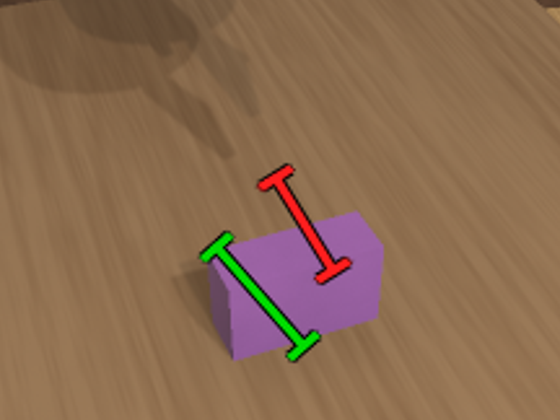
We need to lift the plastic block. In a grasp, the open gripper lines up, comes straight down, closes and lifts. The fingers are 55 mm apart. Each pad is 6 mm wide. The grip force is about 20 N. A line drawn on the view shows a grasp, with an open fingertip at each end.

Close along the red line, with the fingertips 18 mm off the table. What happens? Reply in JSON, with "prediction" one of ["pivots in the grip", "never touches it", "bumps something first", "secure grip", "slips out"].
{"prediction": "bumps something first"}
